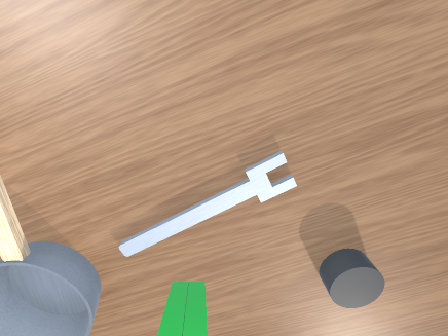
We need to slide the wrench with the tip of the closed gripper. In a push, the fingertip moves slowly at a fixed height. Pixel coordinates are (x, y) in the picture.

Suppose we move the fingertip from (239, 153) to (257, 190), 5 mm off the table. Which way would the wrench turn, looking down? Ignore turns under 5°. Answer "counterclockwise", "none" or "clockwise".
clockwise
